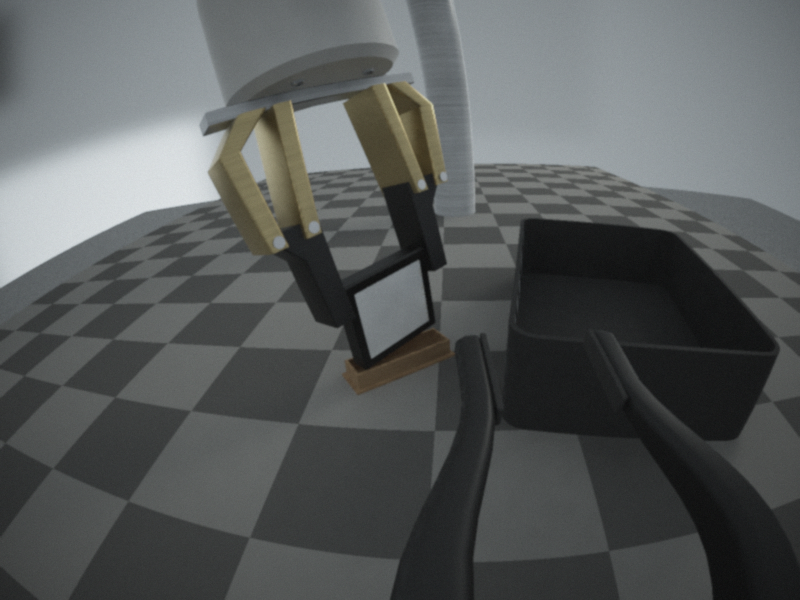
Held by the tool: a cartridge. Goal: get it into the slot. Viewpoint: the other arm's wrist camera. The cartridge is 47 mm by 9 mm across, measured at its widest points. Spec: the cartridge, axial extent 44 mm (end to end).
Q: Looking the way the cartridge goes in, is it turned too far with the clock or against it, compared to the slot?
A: Against it

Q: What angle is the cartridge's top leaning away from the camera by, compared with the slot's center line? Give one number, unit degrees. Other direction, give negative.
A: -3

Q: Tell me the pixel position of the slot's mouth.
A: [398, 349]

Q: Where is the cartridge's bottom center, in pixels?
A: [397, 343]

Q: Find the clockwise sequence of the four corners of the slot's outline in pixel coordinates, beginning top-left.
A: [347, 360], [433, 329], [446, 338], [358, 373]

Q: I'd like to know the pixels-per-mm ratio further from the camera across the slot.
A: 1.1

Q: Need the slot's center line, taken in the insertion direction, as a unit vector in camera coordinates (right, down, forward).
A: [0.07, 0.89, 0.44]

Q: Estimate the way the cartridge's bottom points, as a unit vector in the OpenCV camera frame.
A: [0.17, 0.86, 0.48]

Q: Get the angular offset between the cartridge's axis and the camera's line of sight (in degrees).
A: 55 deg

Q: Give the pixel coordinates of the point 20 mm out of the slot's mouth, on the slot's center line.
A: [395, 314]

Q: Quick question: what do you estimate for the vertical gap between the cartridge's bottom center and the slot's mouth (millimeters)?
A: 3.3 mm

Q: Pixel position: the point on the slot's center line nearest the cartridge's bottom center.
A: [398, 344]

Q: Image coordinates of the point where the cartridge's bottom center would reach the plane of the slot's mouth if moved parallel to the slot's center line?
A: [397, 349]
